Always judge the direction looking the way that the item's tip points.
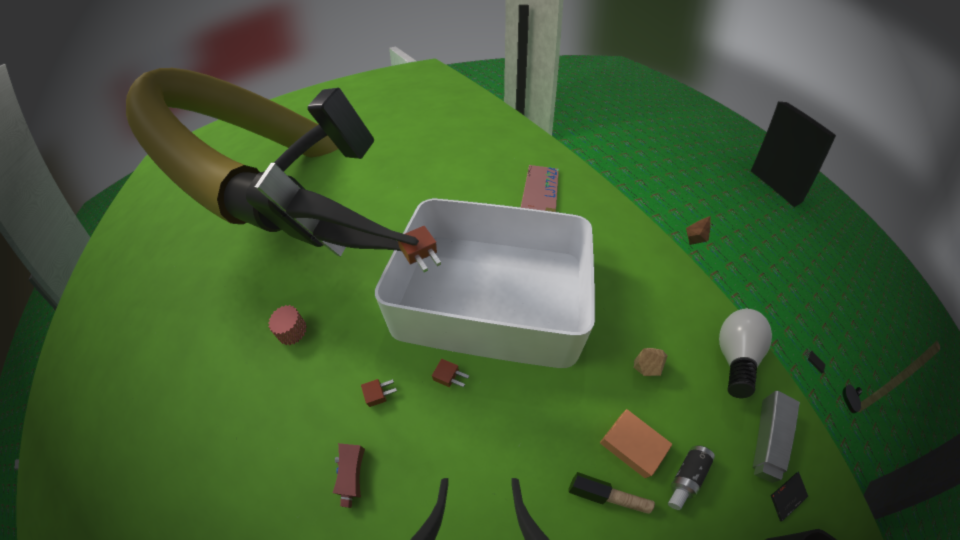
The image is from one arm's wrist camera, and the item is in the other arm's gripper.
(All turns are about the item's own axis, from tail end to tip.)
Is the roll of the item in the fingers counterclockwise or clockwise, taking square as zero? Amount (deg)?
Counterclockwise, 20.6°
